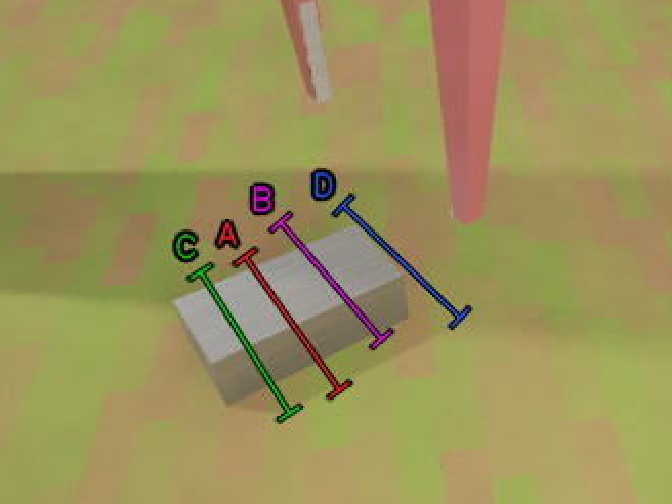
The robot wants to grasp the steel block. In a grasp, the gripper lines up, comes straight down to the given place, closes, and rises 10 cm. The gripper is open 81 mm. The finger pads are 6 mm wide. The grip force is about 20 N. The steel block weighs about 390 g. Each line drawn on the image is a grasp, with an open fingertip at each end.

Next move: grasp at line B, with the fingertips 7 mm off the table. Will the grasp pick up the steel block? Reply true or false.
true
